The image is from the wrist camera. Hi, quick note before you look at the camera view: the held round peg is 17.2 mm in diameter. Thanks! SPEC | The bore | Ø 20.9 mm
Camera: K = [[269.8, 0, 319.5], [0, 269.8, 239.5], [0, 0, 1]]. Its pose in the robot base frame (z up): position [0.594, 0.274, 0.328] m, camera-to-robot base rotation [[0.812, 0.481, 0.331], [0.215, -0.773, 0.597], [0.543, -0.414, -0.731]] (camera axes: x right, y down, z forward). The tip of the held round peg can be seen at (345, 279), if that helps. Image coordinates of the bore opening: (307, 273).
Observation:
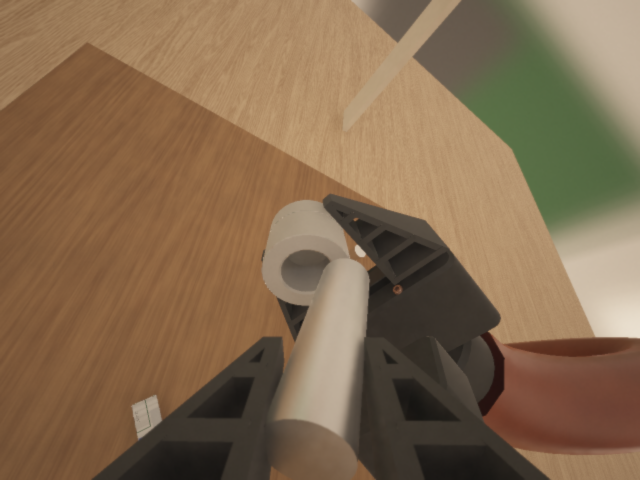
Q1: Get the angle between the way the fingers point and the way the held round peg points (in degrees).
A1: 11°
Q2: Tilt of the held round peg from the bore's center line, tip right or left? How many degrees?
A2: right, 13°
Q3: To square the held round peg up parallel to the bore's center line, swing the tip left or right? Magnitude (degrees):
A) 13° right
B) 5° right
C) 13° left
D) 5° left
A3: C
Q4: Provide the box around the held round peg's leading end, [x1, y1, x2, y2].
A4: [322, 258, 369, 299]
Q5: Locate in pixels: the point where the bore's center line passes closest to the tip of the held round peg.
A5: (307, 288)
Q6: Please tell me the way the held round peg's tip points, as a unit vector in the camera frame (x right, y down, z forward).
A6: [0.20, -0.37, 0.91]
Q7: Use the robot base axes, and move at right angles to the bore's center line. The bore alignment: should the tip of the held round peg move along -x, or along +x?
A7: -x
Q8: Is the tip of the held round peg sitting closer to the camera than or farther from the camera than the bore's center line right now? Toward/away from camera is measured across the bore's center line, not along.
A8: closer
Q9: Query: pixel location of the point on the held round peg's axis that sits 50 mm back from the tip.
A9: (316, 408)
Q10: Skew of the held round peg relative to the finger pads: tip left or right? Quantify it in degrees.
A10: right, 11°
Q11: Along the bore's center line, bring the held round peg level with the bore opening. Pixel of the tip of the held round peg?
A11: (342, 264)
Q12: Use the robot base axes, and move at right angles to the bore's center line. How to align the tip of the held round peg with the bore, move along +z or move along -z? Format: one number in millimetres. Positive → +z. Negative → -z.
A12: -10.1
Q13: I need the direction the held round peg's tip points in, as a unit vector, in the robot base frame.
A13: [0.28, 0.87, -0.40]
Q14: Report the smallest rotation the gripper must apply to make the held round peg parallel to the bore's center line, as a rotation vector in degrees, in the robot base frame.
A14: [-1, 7, 15]
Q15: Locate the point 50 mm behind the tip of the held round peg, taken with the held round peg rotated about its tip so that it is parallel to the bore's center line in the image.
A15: (375, 436)
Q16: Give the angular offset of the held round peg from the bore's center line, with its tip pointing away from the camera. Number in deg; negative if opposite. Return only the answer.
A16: 10
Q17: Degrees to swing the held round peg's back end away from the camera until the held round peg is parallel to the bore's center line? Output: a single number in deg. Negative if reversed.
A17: 10
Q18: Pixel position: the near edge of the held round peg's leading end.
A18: (344, 258)
